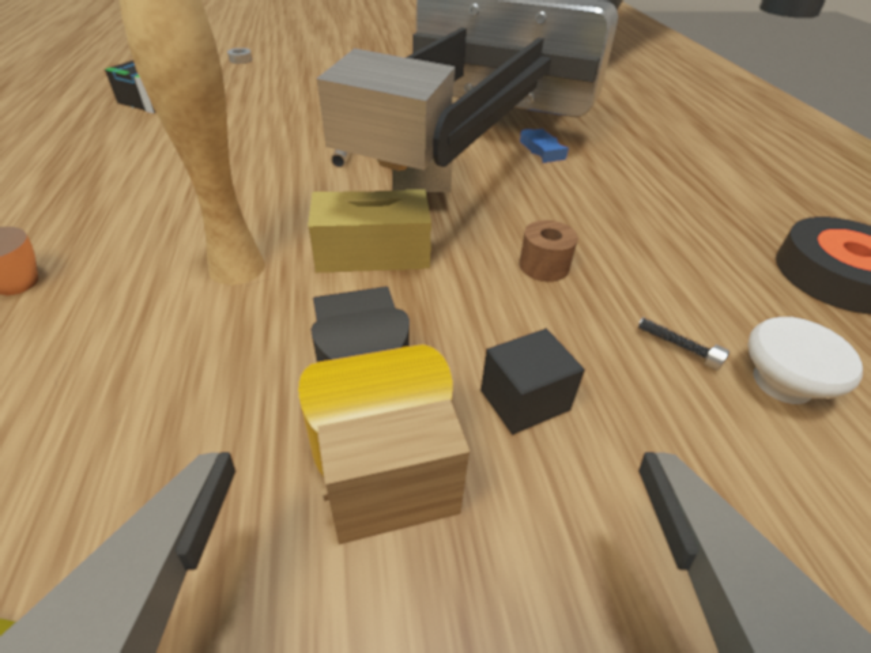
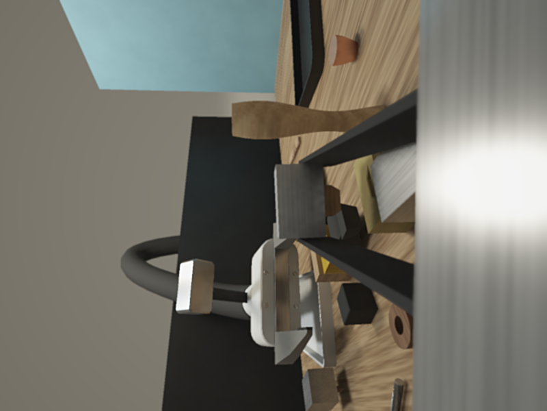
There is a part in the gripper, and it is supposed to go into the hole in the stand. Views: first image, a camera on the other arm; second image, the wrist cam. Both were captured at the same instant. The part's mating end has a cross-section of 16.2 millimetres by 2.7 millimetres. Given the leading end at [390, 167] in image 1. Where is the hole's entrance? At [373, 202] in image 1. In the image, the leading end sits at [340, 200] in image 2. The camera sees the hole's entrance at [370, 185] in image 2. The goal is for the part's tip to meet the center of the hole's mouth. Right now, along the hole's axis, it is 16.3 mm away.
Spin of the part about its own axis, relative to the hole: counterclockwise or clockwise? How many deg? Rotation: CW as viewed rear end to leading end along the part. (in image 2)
Clockwise, 26°

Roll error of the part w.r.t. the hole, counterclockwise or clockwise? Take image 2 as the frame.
Clockwise
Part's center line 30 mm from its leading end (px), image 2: [282, 202]
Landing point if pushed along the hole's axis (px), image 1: [391, 207]

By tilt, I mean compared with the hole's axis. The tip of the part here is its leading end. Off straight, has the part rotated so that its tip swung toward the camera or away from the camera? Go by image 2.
Toward the camera

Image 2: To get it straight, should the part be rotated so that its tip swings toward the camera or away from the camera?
Away from the camera

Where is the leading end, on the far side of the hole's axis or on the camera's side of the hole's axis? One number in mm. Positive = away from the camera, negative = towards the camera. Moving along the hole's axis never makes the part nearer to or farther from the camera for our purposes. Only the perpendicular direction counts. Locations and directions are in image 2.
-0.3
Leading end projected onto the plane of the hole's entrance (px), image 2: [370, 200]

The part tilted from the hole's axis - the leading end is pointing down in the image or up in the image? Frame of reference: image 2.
Up
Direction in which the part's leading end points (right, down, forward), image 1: [-0.04, 0.66, 0.75]
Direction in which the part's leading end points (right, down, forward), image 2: [1.00, -0.04, 0.02]
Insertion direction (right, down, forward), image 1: [-0.04, 0.72, 0.69]
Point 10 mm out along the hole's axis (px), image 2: [351, 185]
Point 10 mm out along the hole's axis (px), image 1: [372, 178]
